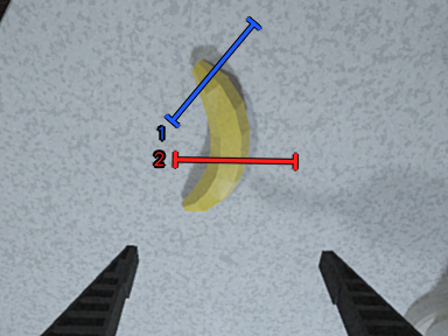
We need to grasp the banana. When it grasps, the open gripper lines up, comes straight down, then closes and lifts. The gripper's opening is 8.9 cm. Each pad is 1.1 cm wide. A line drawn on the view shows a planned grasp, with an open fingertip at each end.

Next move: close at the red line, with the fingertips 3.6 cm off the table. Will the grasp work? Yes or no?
No
